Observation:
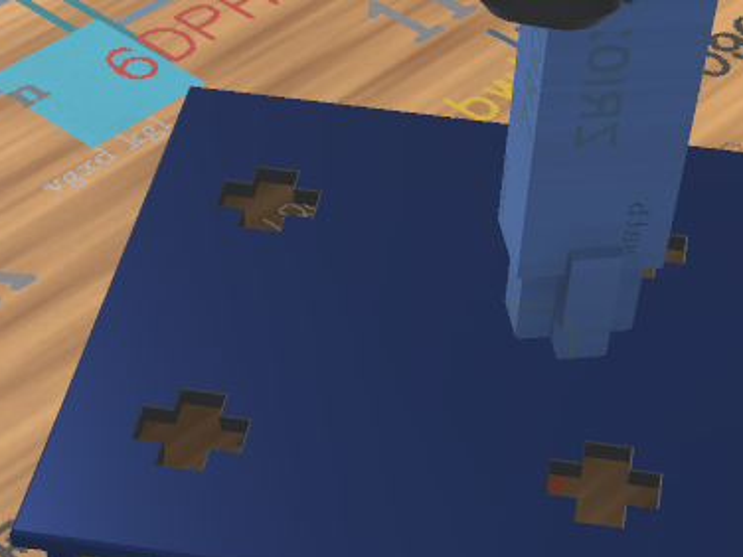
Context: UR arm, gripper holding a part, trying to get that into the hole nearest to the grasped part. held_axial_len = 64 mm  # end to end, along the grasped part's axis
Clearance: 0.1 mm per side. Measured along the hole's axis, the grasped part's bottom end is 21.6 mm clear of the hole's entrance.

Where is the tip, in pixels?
(567, 318)
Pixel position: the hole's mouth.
(604, 483)
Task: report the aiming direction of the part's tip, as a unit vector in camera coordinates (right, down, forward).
[-0.06, 0.59, 0.80]
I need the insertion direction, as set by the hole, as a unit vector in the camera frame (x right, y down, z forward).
[-0.03, 0.61, 0.79]
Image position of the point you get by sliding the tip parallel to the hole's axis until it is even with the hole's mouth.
(548, 476)
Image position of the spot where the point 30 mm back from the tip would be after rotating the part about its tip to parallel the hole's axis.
(601, 38)
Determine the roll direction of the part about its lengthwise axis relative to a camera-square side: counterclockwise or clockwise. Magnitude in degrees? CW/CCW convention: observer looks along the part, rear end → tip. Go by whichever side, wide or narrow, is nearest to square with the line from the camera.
Counterclockwise, 19°
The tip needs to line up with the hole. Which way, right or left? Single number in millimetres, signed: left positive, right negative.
-5.9
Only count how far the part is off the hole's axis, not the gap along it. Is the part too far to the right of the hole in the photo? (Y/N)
N
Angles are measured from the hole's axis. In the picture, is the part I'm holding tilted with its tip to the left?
Yes
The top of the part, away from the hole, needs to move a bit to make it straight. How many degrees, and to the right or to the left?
2° to the left
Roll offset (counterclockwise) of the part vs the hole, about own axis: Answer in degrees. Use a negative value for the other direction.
19
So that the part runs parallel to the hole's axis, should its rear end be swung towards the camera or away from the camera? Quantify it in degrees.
Away, 1°
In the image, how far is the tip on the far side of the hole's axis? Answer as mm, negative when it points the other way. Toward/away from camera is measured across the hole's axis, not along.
0.0
